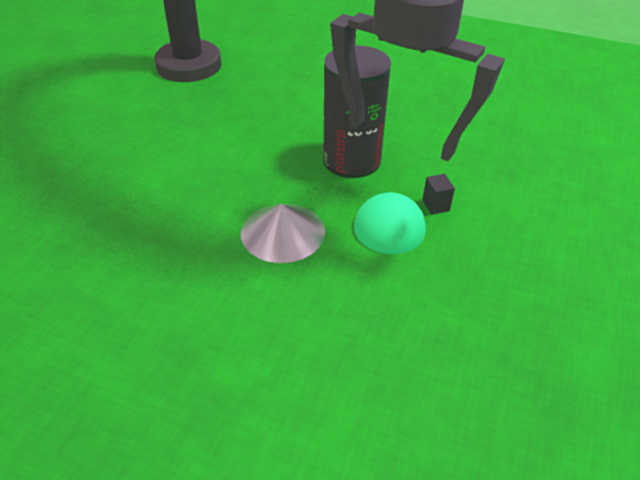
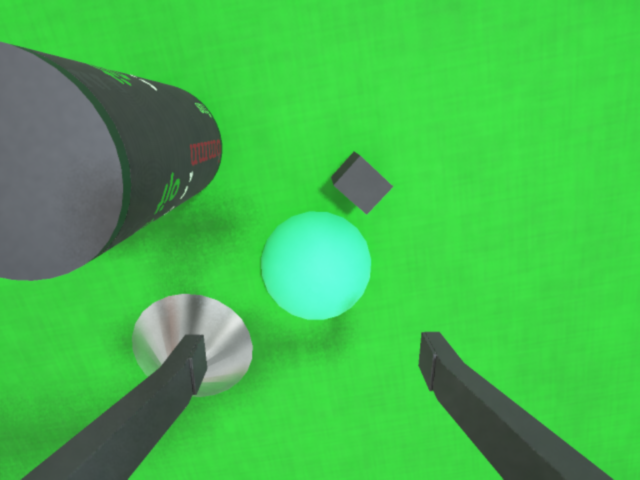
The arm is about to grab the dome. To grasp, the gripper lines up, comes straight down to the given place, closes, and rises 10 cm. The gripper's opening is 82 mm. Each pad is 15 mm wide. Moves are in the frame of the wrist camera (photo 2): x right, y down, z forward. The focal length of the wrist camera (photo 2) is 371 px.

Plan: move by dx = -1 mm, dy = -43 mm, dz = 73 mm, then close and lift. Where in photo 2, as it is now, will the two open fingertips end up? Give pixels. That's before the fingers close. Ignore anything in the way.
(243, 238) and (384, 237)

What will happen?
It slips out of the fingers as they lift.

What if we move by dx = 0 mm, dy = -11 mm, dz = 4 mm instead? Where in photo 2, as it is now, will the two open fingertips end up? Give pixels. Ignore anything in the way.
(209, 320) and (416, 317)

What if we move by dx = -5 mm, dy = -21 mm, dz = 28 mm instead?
(214, 288) and (392, 286)

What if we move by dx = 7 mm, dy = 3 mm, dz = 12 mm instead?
(232, 350) and (428, 348)

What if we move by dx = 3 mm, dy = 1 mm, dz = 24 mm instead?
(228, 338) and (410, 336)
